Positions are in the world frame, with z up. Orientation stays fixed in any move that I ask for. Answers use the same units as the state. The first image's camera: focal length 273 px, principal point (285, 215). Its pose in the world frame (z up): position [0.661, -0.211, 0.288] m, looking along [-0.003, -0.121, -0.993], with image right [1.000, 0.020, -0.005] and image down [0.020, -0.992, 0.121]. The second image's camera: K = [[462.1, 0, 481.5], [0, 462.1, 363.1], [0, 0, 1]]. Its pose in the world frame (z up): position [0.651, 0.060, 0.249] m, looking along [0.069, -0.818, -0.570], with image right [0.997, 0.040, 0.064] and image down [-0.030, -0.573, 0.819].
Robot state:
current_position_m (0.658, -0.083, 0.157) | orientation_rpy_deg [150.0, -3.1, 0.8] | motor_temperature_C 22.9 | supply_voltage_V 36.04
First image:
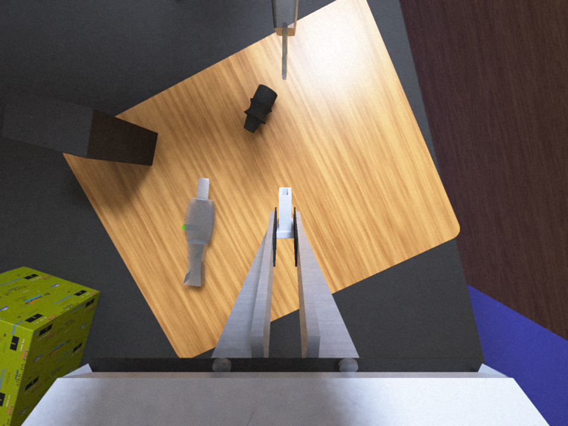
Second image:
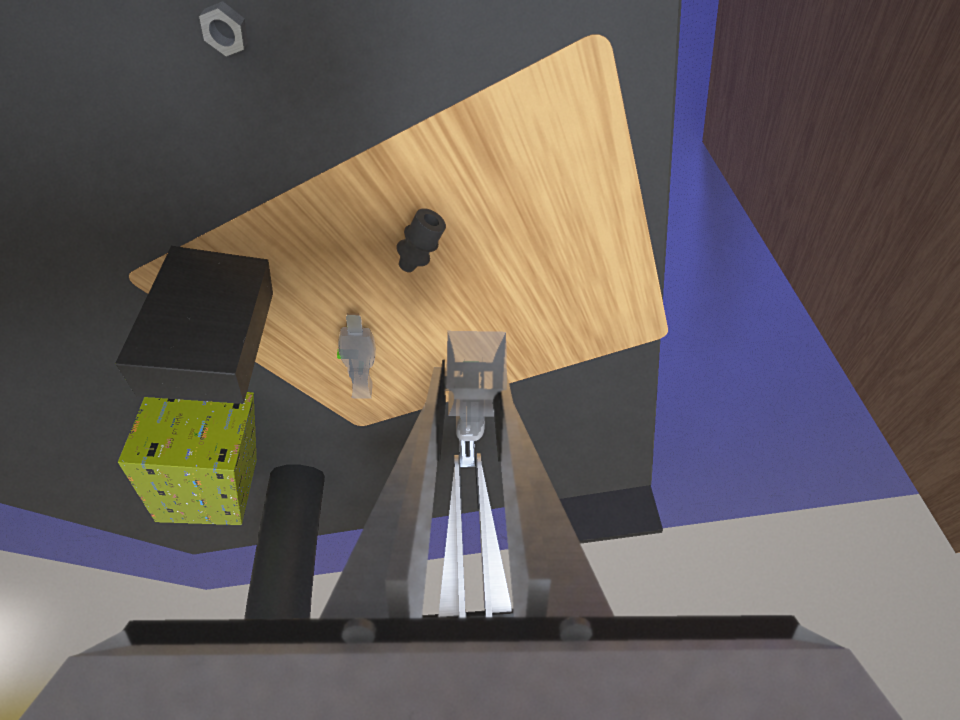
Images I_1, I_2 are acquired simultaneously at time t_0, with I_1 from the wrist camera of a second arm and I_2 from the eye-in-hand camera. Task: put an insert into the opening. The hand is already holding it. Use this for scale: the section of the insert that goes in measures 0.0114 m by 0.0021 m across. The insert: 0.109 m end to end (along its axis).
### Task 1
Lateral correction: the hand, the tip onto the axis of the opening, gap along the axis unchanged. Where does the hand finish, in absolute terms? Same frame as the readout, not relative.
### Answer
(0.658, -0.085, 0.162)
